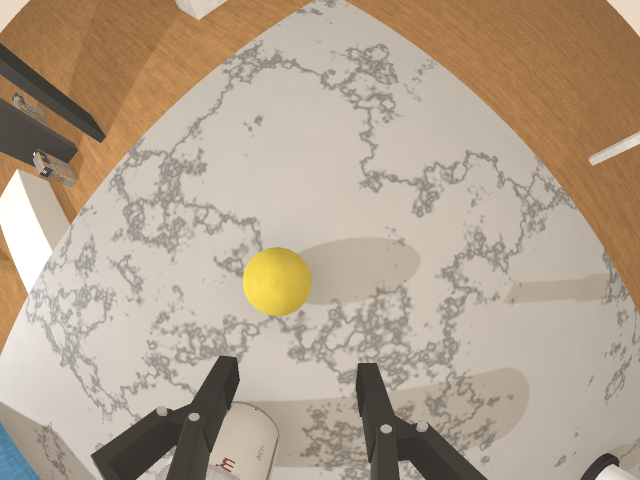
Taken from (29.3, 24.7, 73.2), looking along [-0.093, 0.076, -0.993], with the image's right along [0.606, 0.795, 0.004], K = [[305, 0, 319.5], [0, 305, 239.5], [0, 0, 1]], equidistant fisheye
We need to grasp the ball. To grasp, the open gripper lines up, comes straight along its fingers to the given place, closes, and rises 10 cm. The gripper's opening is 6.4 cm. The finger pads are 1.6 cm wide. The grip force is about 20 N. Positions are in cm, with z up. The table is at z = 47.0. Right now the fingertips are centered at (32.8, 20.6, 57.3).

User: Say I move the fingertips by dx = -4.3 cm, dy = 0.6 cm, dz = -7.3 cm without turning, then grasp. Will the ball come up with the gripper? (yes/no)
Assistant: yes

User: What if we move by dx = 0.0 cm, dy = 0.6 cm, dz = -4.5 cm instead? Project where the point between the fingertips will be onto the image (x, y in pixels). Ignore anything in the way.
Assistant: (308, 348)

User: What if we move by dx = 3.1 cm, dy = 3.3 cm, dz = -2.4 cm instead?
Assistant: (372, 367)

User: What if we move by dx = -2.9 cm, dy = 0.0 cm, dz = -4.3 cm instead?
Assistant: (275, 320)

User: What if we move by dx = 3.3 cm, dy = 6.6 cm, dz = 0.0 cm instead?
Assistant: (429, 345)
